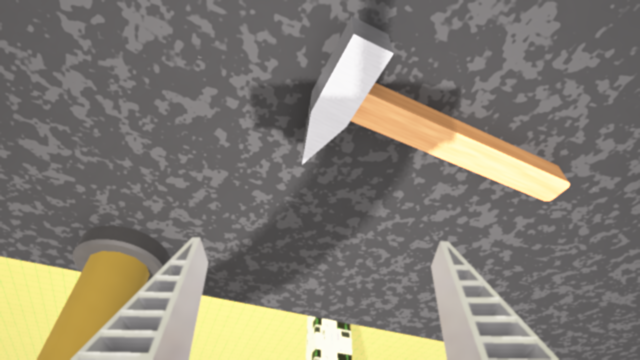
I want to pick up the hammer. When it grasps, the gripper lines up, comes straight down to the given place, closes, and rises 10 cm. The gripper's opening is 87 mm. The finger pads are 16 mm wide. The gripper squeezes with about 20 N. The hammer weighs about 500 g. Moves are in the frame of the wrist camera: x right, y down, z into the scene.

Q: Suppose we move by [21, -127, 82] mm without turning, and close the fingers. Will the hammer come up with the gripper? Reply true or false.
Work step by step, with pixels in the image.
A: Open fingertips: [280, 8] and [429, 10]
Their height above the table: 10 mm
Way in: clear.
The fingers overlap it by 15 mm from their tips.
They only catch its edge, so the first finger pushes it aside.
Answer: false

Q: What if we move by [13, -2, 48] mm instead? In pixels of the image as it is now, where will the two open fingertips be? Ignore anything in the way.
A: [258, 229] and [431, 232]
